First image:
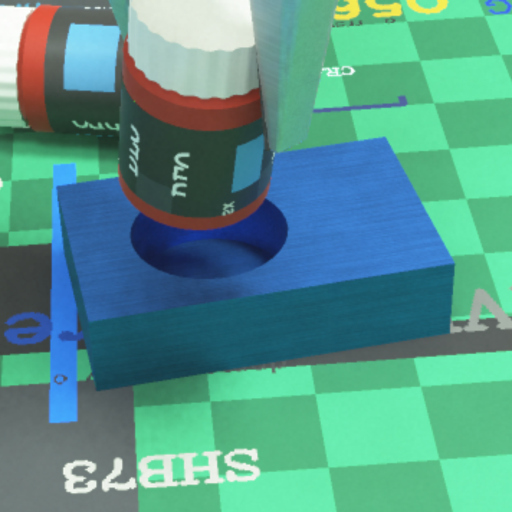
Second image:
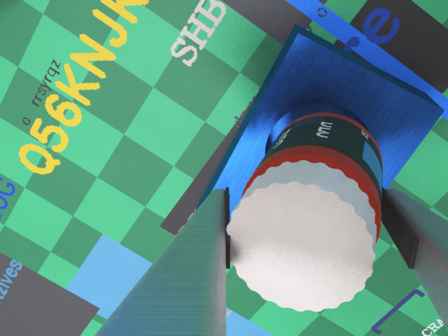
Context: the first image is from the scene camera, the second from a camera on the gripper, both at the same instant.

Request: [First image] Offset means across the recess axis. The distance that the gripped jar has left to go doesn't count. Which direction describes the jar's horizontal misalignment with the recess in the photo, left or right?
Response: Left
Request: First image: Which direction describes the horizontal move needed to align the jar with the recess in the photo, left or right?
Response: Right
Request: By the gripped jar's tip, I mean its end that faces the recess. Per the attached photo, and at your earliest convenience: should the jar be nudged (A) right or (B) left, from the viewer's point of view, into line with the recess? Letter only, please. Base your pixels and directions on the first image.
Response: A
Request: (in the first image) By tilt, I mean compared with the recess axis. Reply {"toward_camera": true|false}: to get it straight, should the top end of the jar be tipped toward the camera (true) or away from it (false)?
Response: {"toward_camera": false}
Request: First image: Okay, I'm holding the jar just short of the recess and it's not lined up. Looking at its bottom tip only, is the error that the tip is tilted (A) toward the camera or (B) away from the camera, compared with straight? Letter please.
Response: B
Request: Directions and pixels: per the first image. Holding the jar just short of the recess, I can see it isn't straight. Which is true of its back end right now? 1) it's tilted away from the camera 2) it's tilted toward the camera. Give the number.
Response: 2
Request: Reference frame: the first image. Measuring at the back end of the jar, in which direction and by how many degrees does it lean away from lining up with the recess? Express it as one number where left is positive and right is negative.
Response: -6.0°
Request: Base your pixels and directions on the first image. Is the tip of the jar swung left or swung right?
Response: It's swung left.
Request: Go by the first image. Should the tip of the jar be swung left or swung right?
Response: It should be swung right.
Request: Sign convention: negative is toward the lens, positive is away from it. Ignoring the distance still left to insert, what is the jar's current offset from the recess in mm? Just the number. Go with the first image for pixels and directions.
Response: -1
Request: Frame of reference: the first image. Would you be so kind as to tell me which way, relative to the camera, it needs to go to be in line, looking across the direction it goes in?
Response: Away from the camera
